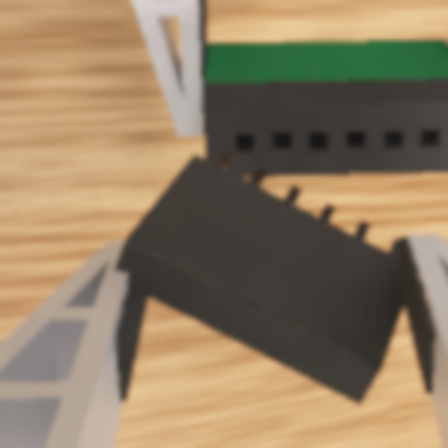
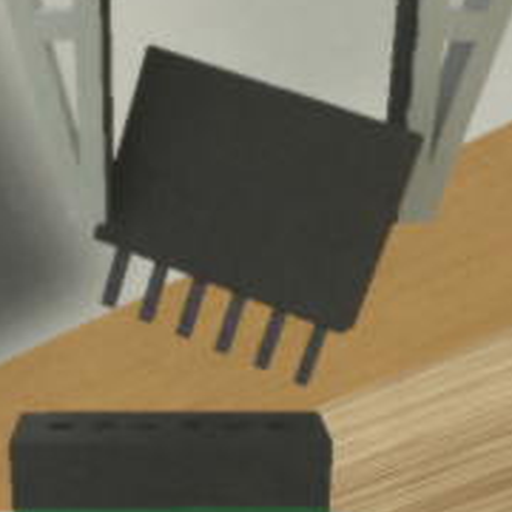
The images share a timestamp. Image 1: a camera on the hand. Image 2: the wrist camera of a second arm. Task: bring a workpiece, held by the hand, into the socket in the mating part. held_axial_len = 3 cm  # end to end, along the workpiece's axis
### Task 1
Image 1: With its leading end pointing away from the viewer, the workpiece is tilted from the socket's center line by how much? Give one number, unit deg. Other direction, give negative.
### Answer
2
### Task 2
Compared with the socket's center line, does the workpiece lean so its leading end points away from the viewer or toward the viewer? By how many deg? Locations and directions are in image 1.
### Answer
2° away
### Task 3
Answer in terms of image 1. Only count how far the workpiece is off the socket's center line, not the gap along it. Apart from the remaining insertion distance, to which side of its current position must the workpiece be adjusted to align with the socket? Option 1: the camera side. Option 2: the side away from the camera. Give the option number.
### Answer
1
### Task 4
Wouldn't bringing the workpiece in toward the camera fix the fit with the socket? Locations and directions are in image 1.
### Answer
Yes
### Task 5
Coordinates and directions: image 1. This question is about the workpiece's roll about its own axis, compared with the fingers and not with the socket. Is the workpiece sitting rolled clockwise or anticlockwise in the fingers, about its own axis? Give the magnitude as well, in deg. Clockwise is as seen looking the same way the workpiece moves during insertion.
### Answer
23° clockwise
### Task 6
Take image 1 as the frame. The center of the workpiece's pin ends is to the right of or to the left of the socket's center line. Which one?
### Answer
Left
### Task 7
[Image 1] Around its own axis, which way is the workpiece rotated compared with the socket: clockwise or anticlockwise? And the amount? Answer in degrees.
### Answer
23° clockwise
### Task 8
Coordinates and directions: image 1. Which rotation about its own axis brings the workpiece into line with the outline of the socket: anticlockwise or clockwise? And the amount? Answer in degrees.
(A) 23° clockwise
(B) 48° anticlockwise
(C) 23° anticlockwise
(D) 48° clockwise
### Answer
C
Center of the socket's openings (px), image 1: (337, 141)
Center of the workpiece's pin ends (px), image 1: (312, 200)
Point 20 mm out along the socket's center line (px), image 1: (347, 213)
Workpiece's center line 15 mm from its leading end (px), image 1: (280, 257)
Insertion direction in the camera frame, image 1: [-0.03, -0.49, 0.87]
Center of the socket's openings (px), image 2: (170, 424)
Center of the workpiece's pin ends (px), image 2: (201, 343)
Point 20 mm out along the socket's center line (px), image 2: (170, 251)
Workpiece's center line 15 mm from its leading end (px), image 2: (242, 219)
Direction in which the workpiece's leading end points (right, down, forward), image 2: [-0.30, 0.89, 0.34]
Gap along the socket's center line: 0.9 cm
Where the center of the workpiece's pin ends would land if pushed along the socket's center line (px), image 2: (201, 412)
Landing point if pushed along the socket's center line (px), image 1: (310, 170)
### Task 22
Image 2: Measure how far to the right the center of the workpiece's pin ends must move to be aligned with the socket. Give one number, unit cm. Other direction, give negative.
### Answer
-0.4
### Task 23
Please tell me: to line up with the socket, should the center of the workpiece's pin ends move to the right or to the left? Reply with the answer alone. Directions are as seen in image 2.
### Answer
Left
